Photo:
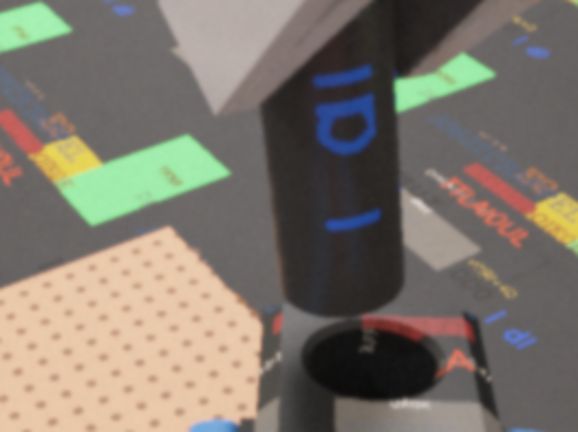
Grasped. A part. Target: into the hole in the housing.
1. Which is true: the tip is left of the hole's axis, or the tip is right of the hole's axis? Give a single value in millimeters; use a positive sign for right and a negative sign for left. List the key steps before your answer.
Tip at (342, 281), hole at (373, 358)
Gap along the axis ≈ 6.5 mm
Pushed straight in, it lands at (339, 329)
Its miss has a component of 35.7 px left
Scale that way ≈ 8.78 px/mm
Offset = 35.7 / 8.78 = 4.1 mm
So: -4.1
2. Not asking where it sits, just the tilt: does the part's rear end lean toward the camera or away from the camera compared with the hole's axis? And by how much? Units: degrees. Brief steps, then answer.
If it were straight, the part would be seen about 59° from end-on
It's seen about 53° from end-on
Its rear end leans 59 - 53 = 6° toward the camera, so its tip points away from the camera
So: 6 degrees toward
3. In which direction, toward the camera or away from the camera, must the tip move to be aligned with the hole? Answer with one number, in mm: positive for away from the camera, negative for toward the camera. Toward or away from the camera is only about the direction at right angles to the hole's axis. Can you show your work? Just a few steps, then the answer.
Tip at (342, 281), hole at (373, 358)
Gap along the axis ≈ 6.5 mm
Pushed straight in, it lands at (339, 329)
Its miss has a component of 26.3 px away from the camera
Scale that way ≈ 4.94 px/mm
Offset = 26.3 / 4.94 = 5.3 mm
So: -5.3
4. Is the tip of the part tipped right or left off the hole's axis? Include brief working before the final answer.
Tip at (342, 281)
20 mm back along its center line: (330, 130)
If it were straight, that would be at (351, 121)
The difference has a component of 20.4 px left
At about 9.41 px/mm, that's 20.4 / 9.41 = 2.2 mm
Its rear end leans asin(2.2 / 20) = 6° that way, so its tip points right
So: Right
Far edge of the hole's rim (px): (375, 322)
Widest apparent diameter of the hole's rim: 131 px
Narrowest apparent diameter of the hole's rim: 75 px
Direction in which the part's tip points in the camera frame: [0.08, 0.84, 0.53]
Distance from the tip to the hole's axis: 6.7 mm
